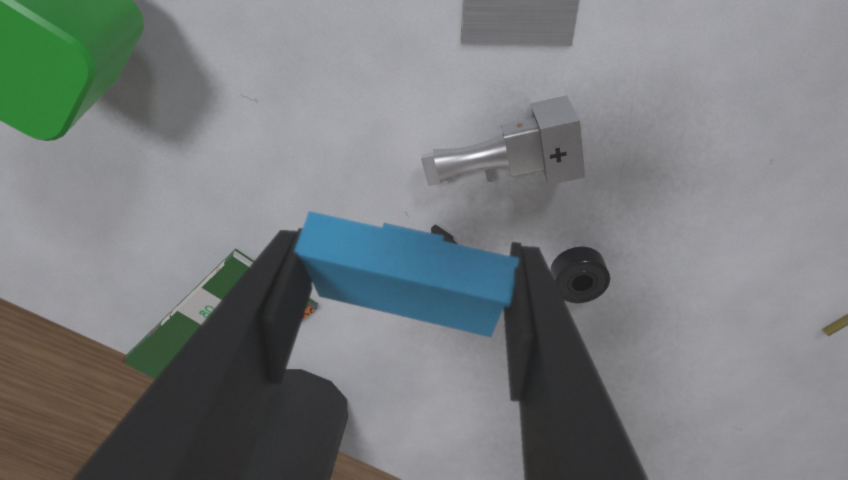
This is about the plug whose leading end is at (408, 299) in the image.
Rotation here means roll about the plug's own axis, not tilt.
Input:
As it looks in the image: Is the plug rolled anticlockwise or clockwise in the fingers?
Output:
clockwise
